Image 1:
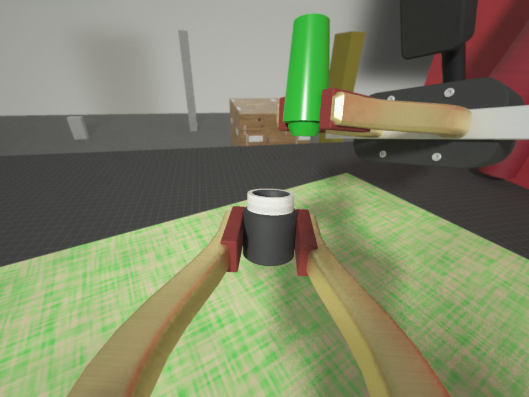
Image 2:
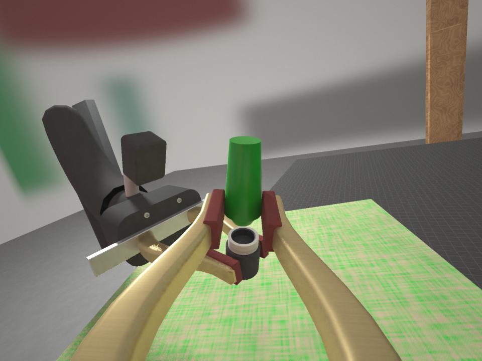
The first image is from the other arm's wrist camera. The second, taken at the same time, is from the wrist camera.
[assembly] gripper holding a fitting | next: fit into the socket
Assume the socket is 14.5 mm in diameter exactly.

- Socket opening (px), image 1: (271, 193)
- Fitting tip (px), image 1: (304, 136)
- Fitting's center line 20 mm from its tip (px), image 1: (307, 85)
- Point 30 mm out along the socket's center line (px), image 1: (274, 117)
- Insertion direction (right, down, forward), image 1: [-0.03, 0.97, 0.23]
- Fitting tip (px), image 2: (242, 220)
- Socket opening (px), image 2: (243, 235)
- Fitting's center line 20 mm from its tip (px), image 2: (243, 186)
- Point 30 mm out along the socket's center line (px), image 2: (244, 194)
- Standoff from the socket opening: 23.8 mm
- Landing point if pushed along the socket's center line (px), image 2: (241, 254)
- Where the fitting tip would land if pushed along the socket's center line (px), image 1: (300, 190)
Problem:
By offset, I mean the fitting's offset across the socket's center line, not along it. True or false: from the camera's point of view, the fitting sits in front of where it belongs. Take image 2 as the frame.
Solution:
True
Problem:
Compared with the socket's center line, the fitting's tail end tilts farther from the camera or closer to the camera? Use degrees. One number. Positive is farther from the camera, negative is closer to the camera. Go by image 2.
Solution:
1
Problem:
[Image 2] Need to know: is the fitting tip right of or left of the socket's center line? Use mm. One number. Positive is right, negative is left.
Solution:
-0.8
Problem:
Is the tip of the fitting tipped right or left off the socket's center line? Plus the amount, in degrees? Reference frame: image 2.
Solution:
0°
